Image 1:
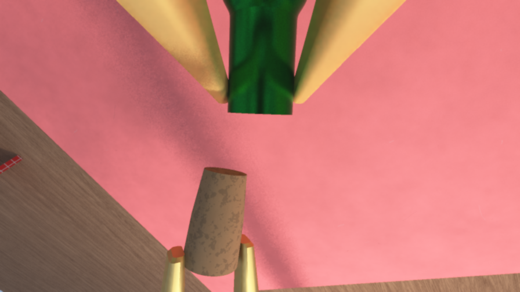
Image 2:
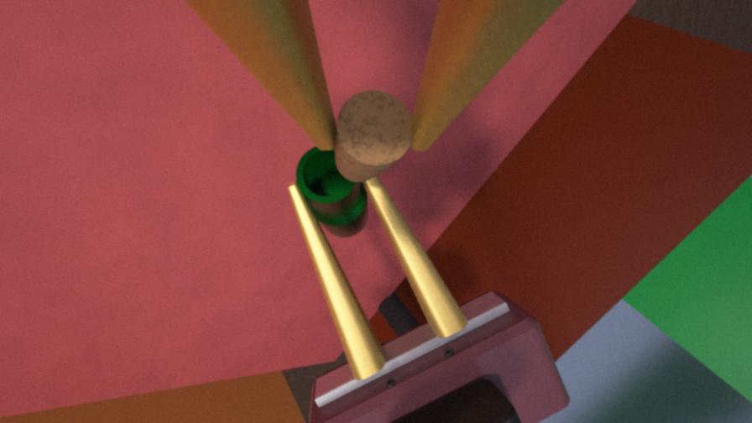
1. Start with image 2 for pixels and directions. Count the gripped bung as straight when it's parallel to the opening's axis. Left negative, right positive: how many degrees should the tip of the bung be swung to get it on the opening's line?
8.8°
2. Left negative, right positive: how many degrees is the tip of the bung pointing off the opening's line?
-8.8°
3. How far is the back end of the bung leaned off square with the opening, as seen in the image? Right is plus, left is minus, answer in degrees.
8.8°
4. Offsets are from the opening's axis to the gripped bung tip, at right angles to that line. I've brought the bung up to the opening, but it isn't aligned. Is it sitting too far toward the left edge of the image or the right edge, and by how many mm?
The right edge, 15.7 mm
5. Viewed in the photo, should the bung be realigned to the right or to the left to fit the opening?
Left
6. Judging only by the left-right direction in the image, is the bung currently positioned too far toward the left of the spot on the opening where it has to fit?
No
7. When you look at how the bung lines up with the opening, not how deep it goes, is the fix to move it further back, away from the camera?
Yes
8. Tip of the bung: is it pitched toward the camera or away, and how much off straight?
Away, 5.5°
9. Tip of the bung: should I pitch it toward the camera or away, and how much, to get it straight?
Toward, 5.5°
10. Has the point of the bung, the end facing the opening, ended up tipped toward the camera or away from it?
Away from it
